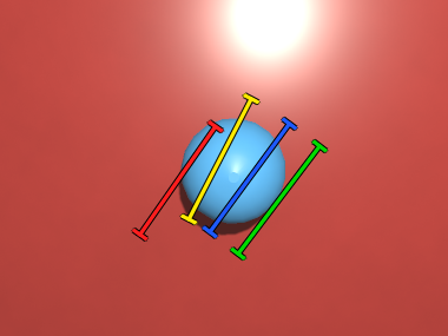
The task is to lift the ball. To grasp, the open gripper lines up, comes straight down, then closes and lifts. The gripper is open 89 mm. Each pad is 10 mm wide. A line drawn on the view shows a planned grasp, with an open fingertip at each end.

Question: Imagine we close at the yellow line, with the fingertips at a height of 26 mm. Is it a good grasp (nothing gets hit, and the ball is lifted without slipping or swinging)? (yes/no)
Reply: yes
